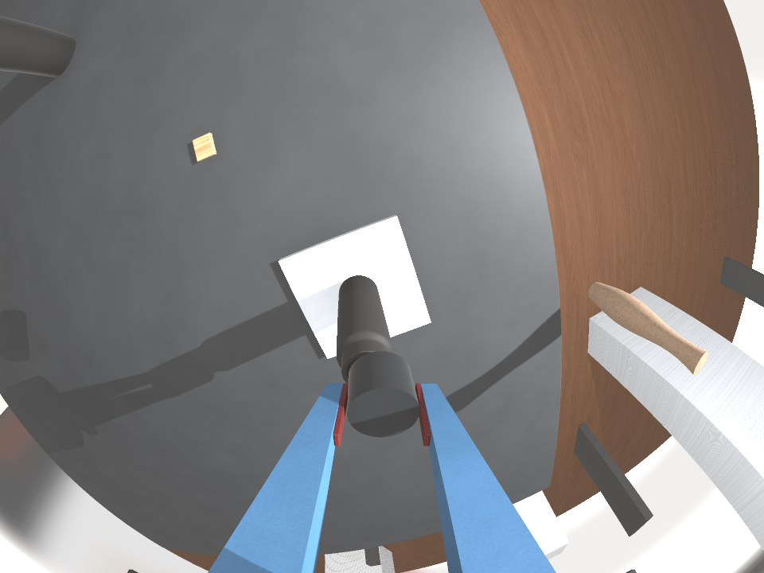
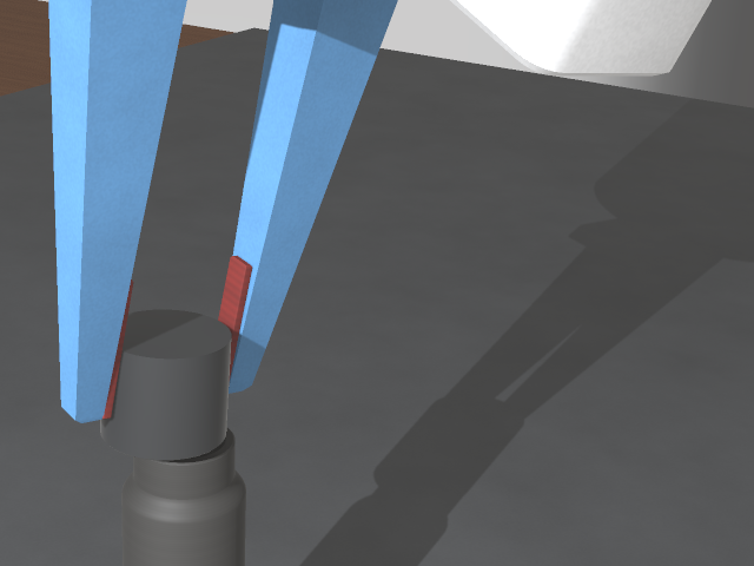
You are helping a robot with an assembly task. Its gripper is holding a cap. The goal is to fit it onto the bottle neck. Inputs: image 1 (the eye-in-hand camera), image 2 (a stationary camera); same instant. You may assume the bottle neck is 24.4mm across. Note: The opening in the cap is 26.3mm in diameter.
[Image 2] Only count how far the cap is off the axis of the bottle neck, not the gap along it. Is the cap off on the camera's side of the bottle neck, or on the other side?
the camera's side
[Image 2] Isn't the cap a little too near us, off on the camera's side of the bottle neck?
Yes
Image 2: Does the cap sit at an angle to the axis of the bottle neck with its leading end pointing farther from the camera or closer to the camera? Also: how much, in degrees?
1° closer
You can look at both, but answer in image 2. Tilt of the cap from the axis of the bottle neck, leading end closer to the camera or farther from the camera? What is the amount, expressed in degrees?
1° closer
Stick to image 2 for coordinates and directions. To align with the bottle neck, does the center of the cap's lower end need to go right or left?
Right
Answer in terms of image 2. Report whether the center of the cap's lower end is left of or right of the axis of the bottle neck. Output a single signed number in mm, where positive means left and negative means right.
4.9
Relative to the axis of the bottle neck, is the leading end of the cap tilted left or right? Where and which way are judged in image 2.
Left
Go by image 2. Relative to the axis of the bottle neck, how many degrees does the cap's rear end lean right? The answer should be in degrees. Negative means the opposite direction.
2
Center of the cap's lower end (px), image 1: (379, 376)
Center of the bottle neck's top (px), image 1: (367, 372)
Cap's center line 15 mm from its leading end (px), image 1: (382, 397)
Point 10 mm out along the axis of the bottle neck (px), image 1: (368, 385)
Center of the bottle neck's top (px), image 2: (184, 438)
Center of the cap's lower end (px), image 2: (163, 431)
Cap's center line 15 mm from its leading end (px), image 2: (165, 373)
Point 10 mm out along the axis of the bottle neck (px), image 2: (184, 401)
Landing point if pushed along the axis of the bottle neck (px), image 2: (163, 445)
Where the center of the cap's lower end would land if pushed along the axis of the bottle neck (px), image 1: (379, 371)
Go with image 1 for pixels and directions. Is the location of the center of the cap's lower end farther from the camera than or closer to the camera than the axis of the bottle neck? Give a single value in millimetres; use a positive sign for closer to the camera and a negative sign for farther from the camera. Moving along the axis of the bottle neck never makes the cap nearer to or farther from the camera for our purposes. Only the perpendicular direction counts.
-0.7
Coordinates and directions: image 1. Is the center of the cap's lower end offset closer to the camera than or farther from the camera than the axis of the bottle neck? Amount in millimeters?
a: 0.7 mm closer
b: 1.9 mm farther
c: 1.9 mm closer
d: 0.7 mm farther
d
